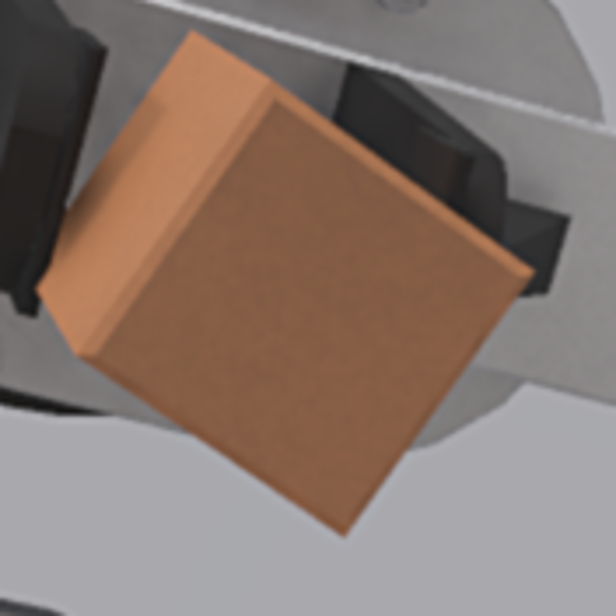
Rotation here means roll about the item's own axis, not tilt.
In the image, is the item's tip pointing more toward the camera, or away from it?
toward
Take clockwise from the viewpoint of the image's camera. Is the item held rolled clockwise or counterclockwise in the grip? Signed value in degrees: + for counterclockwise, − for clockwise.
-20
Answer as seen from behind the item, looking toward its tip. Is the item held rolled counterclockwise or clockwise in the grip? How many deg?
20° counterclockwise
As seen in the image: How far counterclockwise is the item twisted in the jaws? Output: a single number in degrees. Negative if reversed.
-20
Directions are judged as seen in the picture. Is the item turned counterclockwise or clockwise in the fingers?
clockwise
